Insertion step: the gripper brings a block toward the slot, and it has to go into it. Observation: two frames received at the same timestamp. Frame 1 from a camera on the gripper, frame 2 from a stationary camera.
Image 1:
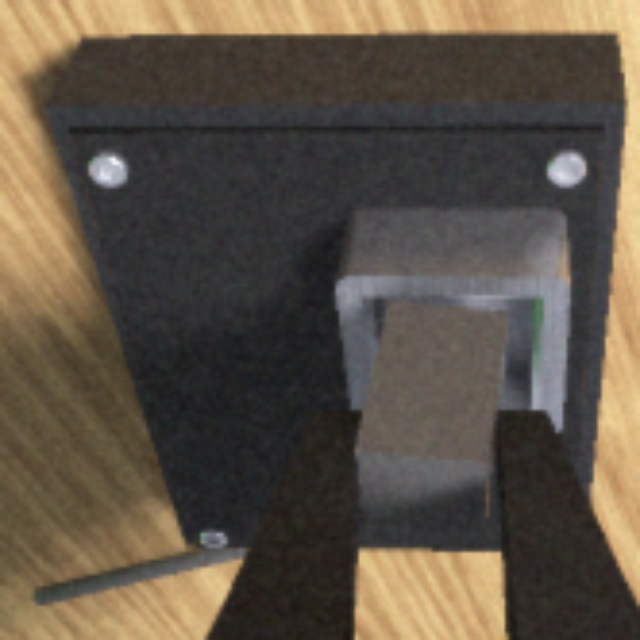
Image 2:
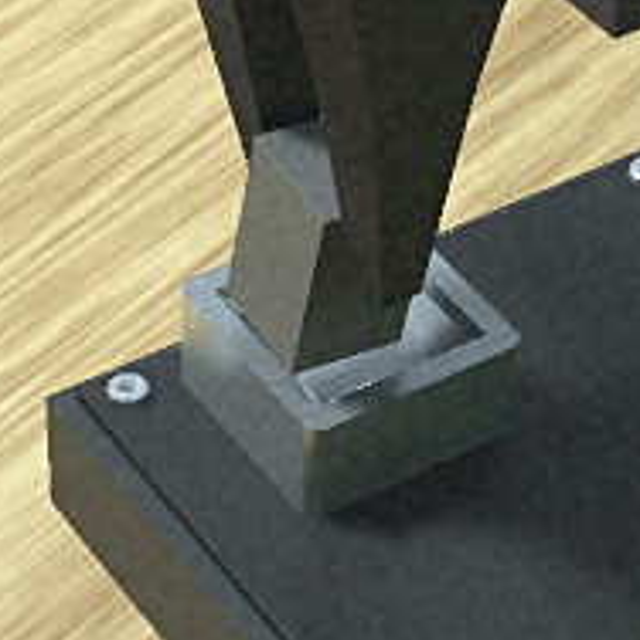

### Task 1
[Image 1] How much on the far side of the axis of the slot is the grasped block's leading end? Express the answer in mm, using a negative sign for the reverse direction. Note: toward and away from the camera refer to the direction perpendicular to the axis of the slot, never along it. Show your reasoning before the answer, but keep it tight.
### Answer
Image 1: tip at [448, 344], slot at [455, 362]
Image 2: tip at [312, 316], slot at [348, 312]
Let g be the gap along the axis, d the offset away from image 1's camera, and s the offset to the right in image 1
s ≈ -1.2 mm
In image 1 it looks -2.6 mm out along the axis: 0.69 g + 0.72 d = -2.6
In image 2 it looks -4.9 mm across the axis (right is positive): 0.85 d - 0.53 s = -4.9
Solving: g = 3.0 mm, d = -6.5 mm
Answer: -6.5
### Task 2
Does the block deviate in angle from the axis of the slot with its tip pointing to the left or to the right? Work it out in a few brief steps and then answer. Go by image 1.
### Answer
Tip at [448, 344]
20 mm back along its center line: [429, 449]
If it were straight, that would be at [442, 442]
The difference has a component of 12.3 px to the left
At about 7.15 px/mm, that's 12.3 / 7.15 = 1.7 mm
Its rear end leans asin(1.7 / 20) = 5° that way, so its tip points to the right
Answer: Right
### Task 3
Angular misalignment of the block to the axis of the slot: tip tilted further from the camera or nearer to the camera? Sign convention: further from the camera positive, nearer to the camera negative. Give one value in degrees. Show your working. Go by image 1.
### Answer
If it were straight, the block would be seen about 43° from end-on
It's seen about 49° from end-on
Its rear end leans 49 - 43 = 6° further from the camera, so its tip points nearer to the camera
Answer: -6
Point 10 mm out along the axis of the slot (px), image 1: [452, 407]
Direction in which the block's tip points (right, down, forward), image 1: [0.13, -0.77, 0.63]
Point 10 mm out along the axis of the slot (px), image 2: [351, 257]
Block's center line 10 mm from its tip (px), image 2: [324, 262]
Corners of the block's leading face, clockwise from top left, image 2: [225, 291], [334, 258], [400, 341], [290, 376]
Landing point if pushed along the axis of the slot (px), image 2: [311, 332]
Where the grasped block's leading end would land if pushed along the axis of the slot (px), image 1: [449, 331]
